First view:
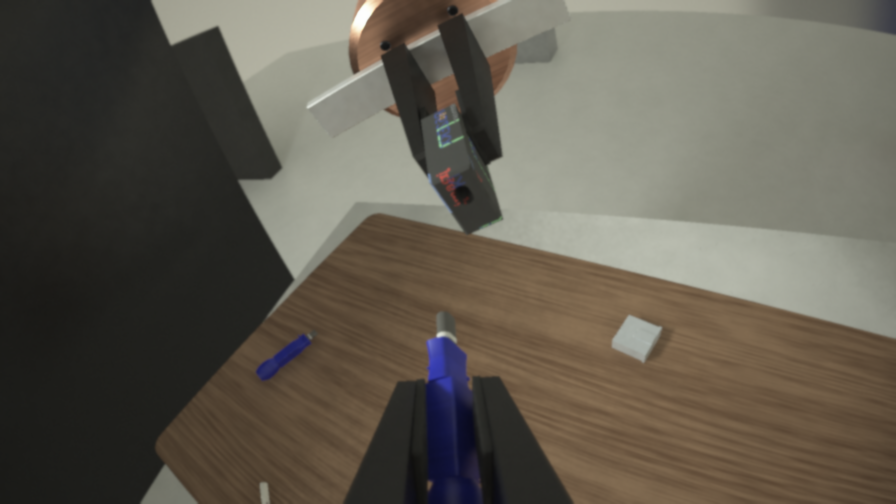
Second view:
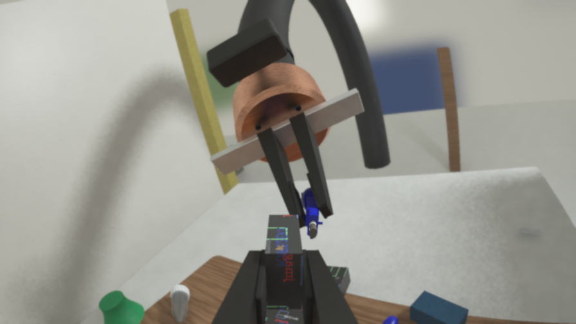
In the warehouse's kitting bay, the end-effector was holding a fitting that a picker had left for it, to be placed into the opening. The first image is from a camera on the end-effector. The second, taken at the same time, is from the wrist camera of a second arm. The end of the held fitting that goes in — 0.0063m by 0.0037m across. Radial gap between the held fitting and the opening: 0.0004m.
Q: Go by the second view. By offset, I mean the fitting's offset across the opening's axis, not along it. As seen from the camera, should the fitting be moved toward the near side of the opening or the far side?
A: near

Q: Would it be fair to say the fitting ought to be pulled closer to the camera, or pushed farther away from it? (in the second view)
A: pulled

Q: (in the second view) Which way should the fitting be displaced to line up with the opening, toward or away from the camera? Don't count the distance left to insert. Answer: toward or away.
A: toward

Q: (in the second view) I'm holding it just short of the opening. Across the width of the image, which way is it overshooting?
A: To the right.

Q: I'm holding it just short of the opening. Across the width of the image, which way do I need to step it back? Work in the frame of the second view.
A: To the left.

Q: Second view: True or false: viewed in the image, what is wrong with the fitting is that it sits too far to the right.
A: True

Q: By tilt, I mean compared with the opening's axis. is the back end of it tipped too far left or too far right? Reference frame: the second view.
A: right

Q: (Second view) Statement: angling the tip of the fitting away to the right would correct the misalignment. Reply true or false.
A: true
